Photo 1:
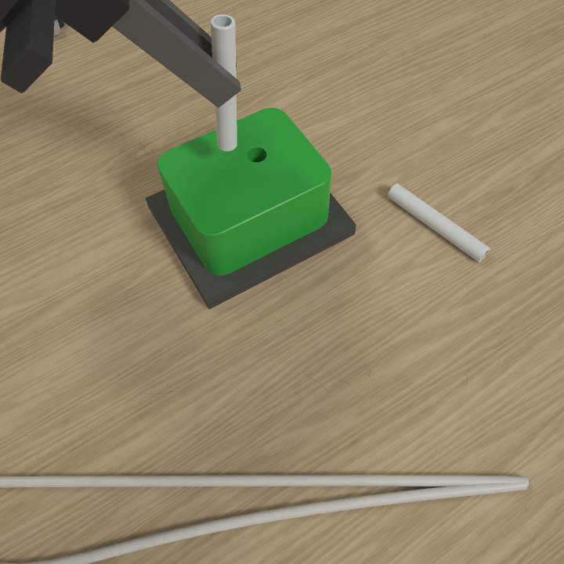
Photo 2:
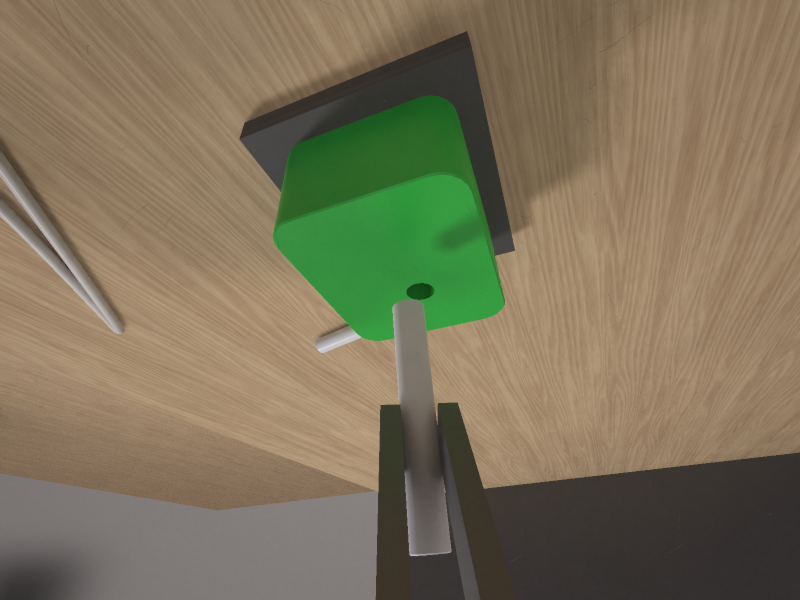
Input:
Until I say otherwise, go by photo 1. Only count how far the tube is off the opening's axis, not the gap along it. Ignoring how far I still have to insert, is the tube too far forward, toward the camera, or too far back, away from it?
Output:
It's too far forward.
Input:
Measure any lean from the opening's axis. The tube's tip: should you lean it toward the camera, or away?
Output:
away
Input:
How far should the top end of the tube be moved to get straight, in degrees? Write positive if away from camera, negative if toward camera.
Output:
-2°
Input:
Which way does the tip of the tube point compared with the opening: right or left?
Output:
Left
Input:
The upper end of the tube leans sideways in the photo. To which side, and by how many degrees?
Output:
Right, 5°
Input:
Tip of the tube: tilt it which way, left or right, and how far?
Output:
5° to the right
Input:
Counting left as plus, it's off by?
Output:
13 mm
